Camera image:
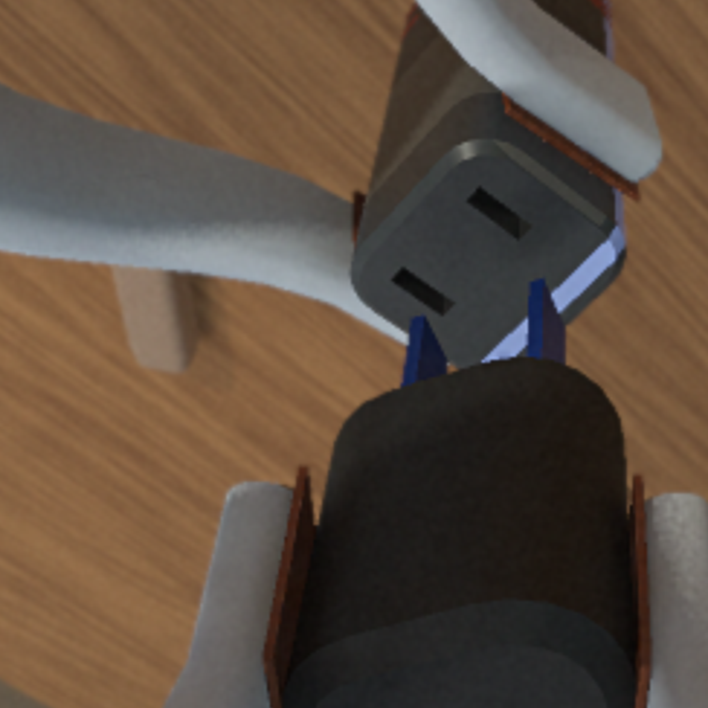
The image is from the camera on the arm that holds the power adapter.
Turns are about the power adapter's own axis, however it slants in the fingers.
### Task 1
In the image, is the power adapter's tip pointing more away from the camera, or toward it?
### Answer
away

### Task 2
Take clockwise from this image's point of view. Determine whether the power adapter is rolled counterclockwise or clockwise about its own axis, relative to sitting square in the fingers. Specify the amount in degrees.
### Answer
22 deg counterclockwise

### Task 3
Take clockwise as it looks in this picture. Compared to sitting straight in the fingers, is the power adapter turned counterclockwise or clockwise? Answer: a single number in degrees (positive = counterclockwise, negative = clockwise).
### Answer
22

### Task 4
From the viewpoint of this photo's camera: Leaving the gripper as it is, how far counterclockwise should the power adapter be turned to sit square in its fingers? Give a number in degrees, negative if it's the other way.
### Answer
-22
